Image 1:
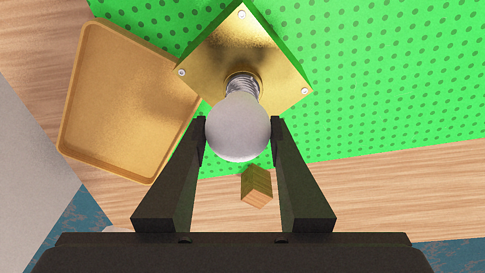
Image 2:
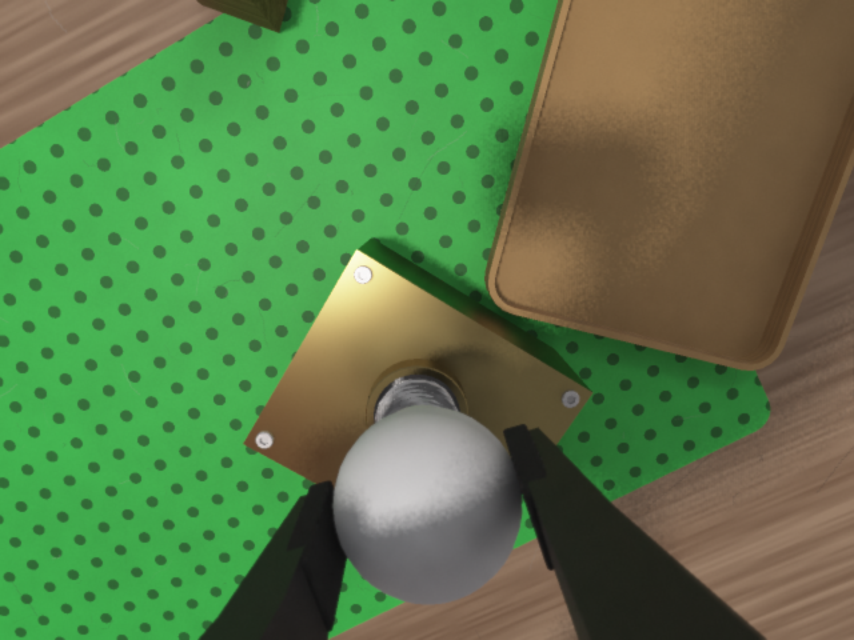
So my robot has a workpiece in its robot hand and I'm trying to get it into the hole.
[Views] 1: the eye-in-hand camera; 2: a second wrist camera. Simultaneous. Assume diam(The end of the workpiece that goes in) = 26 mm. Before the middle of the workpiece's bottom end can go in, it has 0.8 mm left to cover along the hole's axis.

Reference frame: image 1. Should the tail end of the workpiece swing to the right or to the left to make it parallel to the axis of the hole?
Right

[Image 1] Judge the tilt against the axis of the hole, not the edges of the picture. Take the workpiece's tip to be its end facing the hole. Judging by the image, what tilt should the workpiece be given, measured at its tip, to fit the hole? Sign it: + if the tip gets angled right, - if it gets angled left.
-3°
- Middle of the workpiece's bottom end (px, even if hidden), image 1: [242, 90]
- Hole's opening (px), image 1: [242, 90]
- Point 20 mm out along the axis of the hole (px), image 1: [242, 102]
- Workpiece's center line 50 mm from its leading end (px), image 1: [238, 126]
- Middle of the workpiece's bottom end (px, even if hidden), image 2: [416, 416]
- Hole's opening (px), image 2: [417, 416]
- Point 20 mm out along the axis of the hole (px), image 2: [416, 442]
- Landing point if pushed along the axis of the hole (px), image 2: [416, 415]
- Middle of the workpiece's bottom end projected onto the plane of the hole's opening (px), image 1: [242, 90]
